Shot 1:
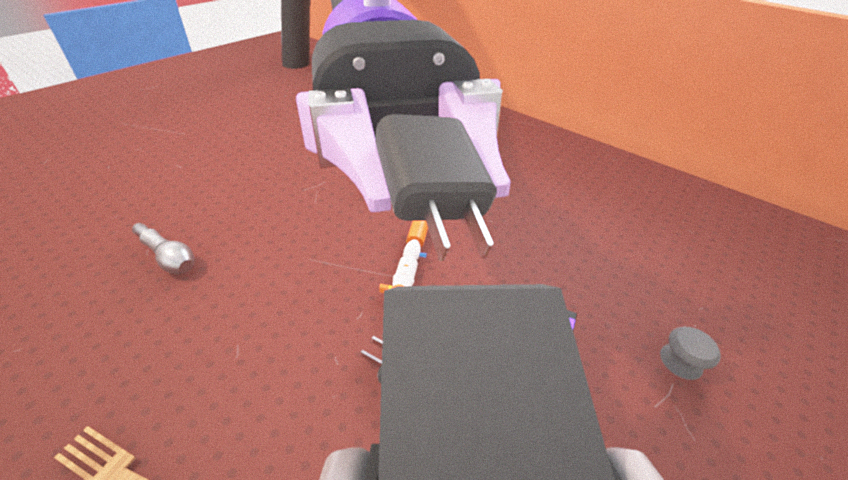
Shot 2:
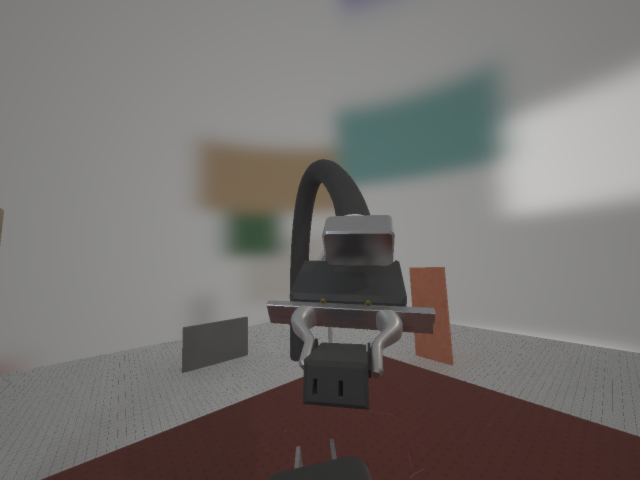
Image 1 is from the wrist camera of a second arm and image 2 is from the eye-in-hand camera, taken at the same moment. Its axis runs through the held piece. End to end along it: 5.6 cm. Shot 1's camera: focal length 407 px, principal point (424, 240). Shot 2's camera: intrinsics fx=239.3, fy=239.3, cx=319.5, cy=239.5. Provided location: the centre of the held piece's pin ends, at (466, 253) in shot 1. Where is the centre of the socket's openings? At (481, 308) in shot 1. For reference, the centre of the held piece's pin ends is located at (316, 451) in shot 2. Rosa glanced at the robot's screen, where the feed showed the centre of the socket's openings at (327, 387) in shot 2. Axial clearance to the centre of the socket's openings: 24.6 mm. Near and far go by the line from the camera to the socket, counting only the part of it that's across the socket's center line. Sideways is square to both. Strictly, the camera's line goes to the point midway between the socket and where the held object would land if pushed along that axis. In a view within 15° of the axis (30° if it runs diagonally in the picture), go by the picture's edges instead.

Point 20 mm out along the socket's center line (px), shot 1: (471, 233)
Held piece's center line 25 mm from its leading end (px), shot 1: (442, 191)
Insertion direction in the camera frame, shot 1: [0.03, 0.79, -0.61]
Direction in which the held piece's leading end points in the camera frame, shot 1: [0.24, 0.75, -0.62]
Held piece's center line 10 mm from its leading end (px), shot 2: (317, 470)
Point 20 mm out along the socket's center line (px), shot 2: (321, 404)
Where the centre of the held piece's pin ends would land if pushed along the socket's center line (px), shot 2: (325, 421)
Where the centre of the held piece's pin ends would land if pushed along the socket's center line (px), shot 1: (476, 337)

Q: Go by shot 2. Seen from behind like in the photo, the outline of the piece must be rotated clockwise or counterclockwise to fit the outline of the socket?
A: clockwise

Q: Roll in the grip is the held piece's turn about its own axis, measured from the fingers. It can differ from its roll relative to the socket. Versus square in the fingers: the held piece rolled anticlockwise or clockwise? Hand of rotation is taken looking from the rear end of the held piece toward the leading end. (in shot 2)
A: Anticlockwise

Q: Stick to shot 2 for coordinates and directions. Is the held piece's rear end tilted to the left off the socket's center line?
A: No

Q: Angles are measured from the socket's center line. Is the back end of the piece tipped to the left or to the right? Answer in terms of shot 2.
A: right

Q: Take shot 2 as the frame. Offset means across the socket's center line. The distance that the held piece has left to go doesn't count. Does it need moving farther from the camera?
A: No.

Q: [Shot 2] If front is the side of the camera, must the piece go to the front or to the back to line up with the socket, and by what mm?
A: To the front, 13.5 mm.

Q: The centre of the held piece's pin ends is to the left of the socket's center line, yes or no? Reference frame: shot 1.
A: Yes
